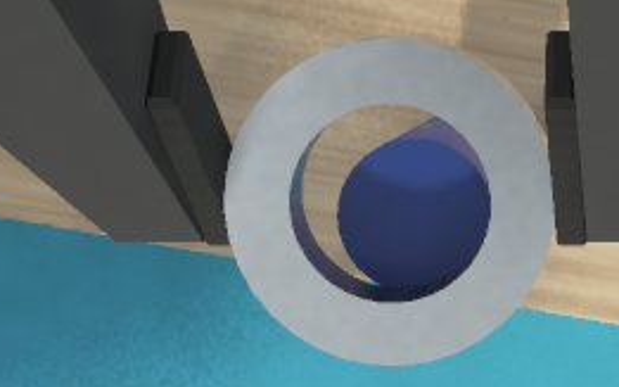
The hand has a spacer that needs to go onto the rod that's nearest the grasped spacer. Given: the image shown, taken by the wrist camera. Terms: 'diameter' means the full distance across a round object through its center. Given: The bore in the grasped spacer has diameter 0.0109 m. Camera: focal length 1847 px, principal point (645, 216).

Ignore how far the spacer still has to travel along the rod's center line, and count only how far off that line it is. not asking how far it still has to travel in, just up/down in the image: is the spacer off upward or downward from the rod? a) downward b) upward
b
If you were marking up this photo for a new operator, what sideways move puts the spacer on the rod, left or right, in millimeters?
Right, 1 mm
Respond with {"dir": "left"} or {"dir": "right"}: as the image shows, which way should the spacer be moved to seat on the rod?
{"dir": "right"}
